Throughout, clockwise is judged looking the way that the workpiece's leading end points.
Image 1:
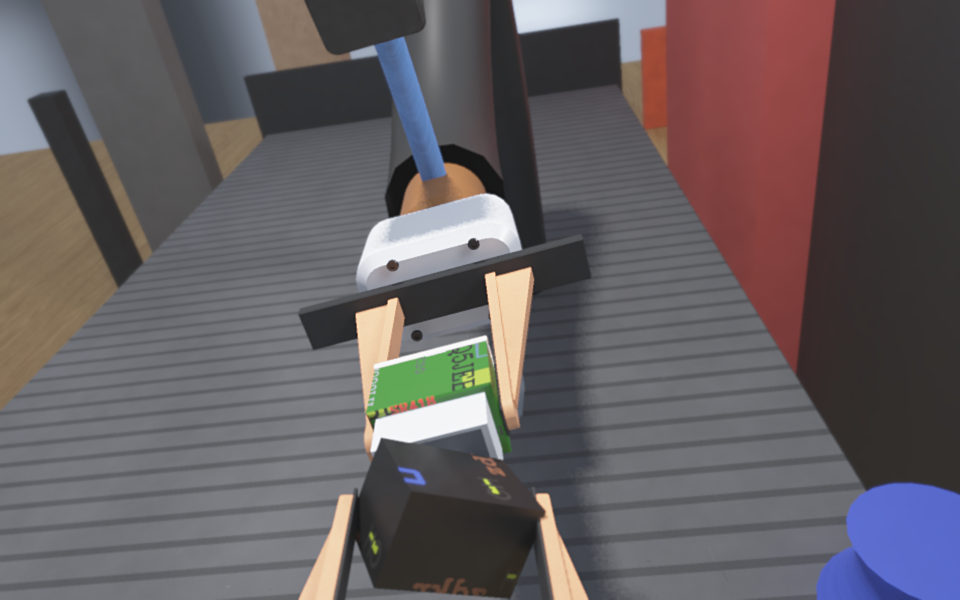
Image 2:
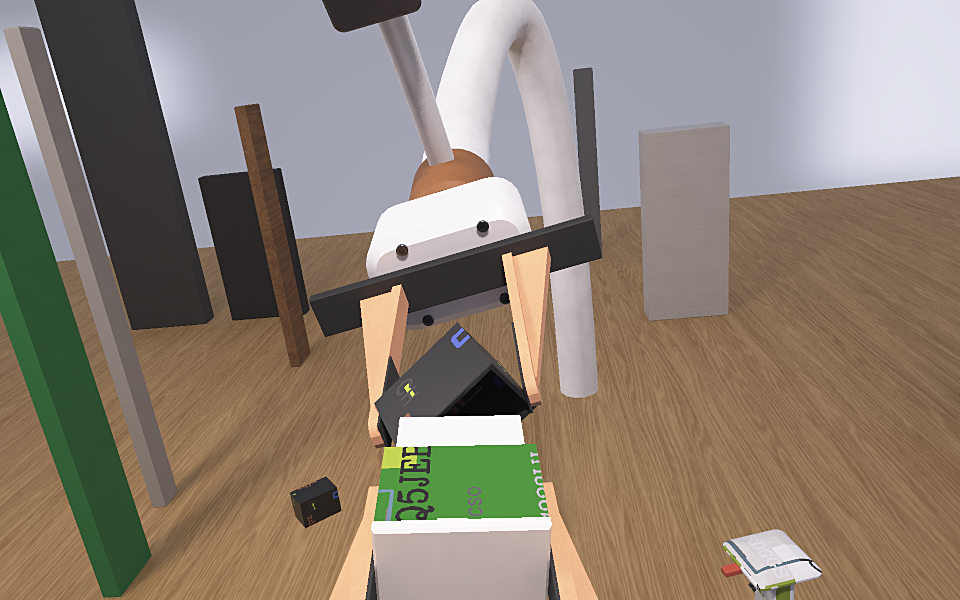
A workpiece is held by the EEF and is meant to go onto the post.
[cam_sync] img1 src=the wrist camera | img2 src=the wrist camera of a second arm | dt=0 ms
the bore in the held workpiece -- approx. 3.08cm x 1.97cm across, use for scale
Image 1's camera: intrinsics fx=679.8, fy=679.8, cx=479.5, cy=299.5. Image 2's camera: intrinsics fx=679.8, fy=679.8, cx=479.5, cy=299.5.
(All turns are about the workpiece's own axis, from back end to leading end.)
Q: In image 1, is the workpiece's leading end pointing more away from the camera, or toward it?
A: away
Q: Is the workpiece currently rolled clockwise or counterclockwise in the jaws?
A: clockwise
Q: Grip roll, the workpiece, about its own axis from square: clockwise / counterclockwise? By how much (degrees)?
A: 21° clockwise
